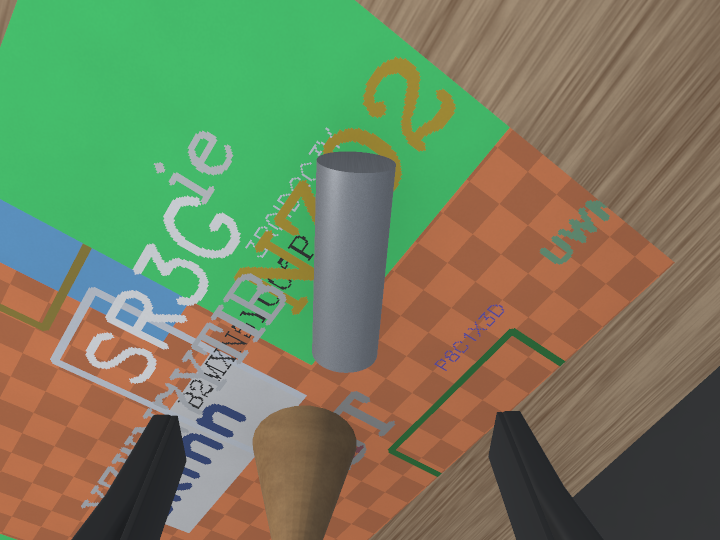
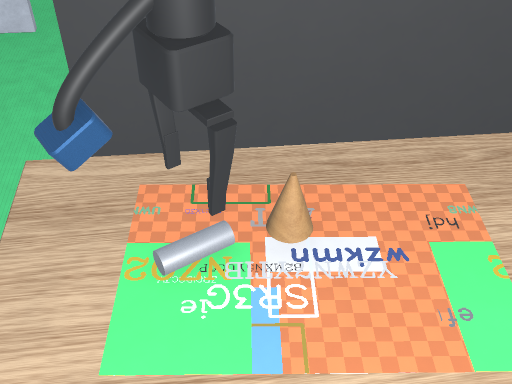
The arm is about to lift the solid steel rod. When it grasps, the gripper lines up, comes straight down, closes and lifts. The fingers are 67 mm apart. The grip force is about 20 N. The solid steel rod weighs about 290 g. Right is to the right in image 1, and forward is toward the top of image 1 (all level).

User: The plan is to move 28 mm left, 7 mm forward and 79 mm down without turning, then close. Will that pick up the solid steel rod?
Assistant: No.

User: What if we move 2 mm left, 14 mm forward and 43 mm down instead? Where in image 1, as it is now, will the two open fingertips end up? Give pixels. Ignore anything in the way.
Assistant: [210, 285] and [449, 285]

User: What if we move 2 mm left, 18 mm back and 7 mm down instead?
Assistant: [193, 469] and [466, 465]

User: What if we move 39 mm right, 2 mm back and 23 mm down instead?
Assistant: [360, 372] and [612, 370]

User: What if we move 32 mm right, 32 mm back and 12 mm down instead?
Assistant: [335, 488] and [581, 483]

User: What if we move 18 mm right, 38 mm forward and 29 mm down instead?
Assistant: [271, 219] and [556, 220]

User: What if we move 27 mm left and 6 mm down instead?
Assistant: [68, 419] and [367, 416]

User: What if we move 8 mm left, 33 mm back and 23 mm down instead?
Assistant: [194, 463] and [428, 459]
